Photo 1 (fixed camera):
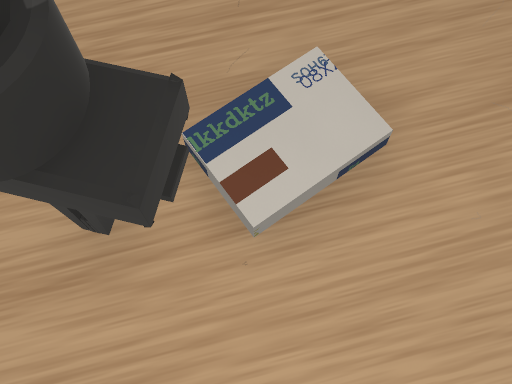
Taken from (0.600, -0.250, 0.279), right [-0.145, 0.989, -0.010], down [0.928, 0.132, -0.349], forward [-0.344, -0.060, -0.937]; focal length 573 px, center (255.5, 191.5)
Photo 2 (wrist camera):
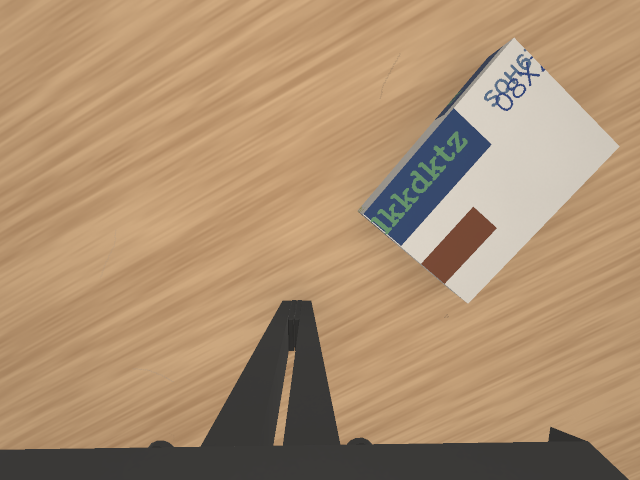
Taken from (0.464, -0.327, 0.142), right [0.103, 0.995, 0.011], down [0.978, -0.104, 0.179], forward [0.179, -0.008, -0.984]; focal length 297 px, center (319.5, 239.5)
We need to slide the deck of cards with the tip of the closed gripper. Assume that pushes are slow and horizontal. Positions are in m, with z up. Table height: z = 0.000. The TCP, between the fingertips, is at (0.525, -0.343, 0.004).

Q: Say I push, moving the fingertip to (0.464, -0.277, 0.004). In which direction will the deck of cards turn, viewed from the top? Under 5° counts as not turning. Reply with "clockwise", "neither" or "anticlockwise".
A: clockwise

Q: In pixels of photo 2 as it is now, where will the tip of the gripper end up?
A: (425, 173)

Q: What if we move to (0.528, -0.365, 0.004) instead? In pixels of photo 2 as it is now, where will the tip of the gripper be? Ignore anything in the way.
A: (252, 324)

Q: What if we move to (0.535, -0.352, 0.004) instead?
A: (280, 334)
